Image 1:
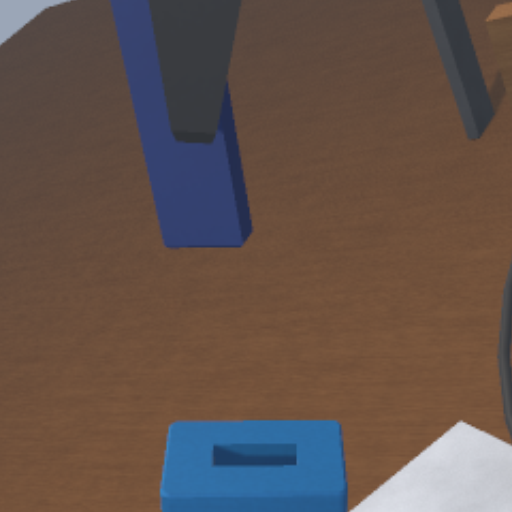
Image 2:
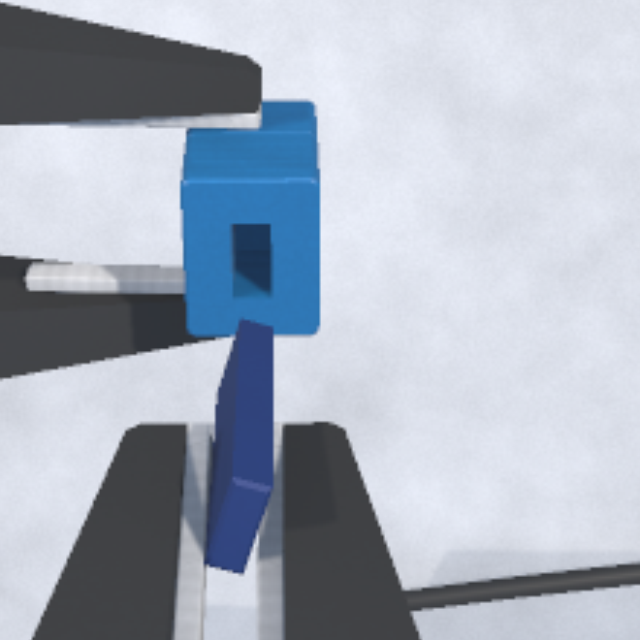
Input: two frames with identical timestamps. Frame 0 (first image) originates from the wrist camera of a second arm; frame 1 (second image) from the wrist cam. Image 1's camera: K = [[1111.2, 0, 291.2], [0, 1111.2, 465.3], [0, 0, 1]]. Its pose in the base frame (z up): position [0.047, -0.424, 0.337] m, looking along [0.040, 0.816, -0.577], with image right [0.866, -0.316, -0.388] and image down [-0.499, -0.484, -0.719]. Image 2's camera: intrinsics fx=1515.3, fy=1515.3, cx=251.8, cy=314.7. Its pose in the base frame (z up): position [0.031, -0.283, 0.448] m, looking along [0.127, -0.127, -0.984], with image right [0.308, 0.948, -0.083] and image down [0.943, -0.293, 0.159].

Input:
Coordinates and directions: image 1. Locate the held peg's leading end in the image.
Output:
(209, 242)
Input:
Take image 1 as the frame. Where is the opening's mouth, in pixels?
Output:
(254, 454)
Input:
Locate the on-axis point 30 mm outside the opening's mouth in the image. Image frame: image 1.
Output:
(249, 233)
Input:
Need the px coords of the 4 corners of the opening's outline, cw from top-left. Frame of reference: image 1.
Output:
(213, 444), (296, 443), (297, 465), (211, 466)
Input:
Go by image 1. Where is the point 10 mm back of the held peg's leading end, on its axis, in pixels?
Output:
(192, 156)
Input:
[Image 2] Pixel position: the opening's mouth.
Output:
(251, 261)
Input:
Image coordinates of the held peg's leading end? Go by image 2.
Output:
(245, 359)
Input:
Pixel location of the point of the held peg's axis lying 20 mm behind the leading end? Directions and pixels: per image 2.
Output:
(241, 448)
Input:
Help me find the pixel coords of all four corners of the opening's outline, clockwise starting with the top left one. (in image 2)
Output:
(230, 224), (271, 223), (271, 297), (232, 297)
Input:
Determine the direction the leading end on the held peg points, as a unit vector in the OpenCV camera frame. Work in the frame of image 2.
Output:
[0.01, -0.41, 0.91]
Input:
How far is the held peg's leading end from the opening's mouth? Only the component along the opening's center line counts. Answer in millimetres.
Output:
29 mm
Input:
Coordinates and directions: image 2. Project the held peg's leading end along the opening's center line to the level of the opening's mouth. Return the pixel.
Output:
(248, 229)
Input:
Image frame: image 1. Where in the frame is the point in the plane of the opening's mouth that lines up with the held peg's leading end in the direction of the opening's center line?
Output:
(219, 456)
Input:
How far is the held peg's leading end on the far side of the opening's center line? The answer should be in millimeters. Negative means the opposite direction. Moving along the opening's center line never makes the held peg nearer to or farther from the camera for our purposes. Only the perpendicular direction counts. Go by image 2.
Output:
-5
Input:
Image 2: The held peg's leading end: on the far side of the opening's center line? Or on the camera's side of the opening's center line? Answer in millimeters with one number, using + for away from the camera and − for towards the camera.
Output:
-5
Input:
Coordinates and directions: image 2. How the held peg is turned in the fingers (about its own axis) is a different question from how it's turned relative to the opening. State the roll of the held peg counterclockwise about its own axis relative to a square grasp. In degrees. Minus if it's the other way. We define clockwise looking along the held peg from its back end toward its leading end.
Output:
-17.0
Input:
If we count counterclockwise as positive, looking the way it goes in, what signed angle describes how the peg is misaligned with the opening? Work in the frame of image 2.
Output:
-17.0°
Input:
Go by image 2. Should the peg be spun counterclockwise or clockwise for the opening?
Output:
Counterclockwise
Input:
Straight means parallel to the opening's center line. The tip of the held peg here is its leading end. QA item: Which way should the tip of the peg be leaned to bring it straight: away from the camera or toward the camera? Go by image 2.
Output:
The tip should be leaned 8.0° toward the camera.
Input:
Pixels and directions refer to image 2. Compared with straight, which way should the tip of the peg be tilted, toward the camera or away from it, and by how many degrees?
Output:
Toward the camera, 8.0°
